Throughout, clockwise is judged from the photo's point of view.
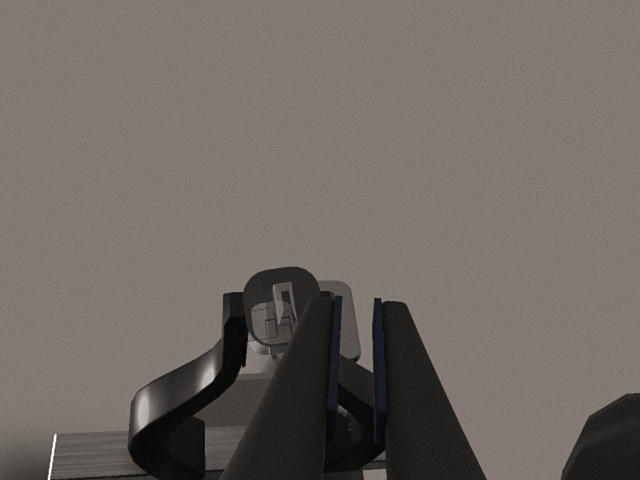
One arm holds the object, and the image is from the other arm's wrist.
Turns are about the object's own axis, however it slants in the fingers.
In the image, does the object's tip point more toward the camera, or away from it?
toward
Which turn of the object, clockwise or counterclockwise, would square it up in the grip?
clockwise
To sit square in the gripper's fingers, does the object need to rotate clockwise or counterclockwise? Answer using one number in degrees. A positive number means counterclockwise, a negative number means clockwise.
-7
